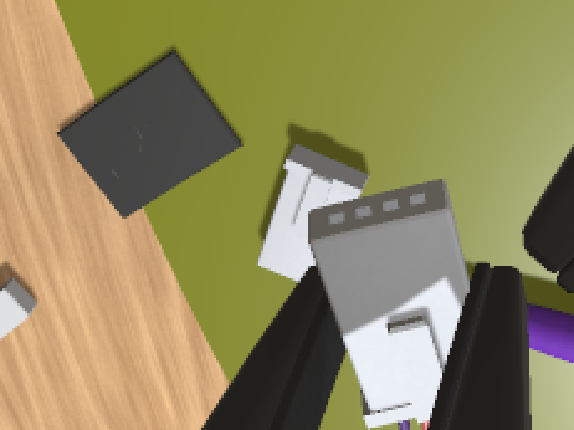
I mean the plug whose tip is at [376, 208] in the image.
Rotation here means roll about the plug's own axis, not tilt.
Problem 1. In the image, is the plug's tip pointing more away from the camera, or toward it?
toward
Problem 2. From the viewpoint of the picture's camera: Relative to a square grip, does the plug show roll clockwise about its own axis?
no
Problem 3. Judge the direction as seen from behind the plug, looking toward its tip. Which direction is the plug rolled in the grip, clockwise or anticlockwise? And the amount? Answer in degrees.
clockwise, 20°
